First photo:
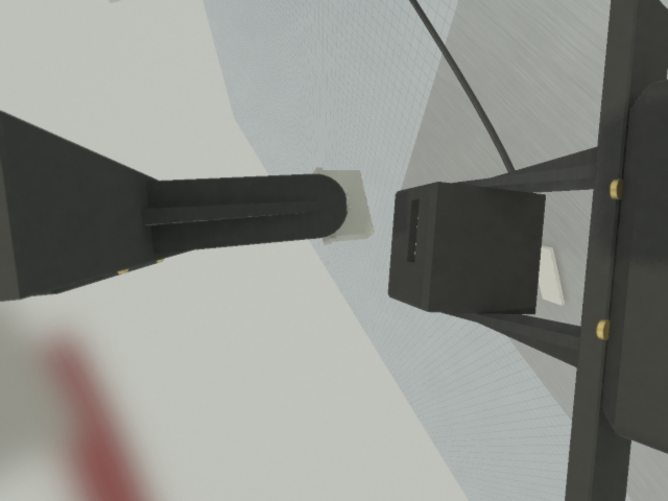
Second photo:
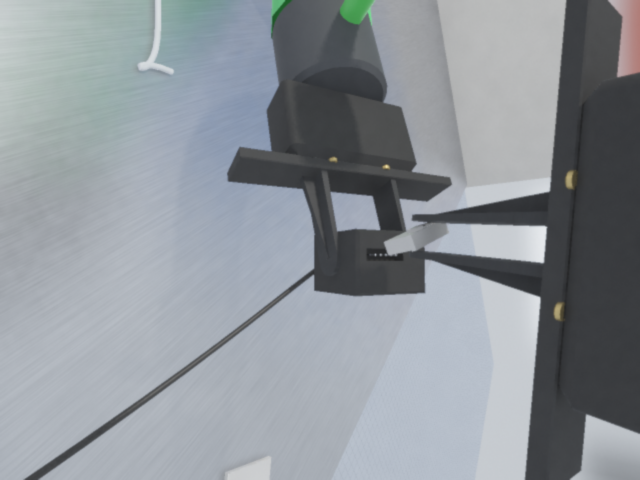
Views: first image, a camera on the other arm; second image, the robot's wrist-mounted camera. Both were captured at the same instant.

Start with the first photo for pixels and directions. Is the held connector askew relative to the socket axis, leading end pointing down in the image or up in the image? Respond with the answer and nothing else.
Up
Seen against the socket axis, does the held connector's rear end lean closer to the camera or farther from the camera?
Closer
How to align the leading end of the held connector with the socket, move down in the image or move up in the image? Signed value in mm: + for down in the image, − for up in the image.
+7
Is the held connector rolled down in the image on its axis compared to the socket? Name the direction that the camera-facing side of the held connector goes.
No
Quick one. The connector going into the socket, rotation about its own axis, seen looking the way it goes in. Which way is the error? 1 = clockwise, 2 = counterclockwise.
2
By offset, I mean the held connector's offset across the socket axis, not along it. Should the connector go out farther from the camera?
Yes
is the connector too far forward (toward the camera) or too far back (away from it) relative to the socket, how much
too far forward, 5 mm
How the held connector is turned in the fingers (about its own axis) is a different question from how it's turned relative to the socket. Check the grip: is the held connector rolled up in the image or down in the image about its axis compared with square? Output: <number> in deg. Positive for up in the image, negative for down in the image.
+19.7
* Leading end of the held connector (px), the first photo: (363, 204)
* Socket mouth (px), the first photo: (413, 230)
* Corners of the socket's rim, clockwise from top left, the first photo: (411, 200), (419, 198), (414, 262), (406, 261)
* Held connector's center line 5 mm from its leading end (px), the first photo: (349, 205)
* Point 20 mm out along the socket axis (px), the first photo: (357, 226)
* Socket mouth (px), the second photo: (385, 254)
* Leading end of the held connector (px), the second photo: (401, 240)
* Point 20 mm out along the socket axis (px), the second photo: (414, 253)
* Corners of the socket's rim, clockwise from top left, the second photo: (366, 248), (403, 249), (403, 260), (366, 260)
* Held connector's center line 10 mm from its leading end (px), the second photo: (421, 236)
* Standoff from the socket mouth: 20 mm
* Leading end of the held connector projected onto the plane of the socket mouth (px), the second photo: (373, 243)
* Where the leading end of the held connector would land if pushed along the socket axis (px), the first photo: (421, 210)
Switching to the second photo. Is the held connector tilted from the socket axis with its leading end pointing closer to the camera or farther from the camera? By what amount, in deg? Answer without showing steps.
Closer, 8.6 degrees
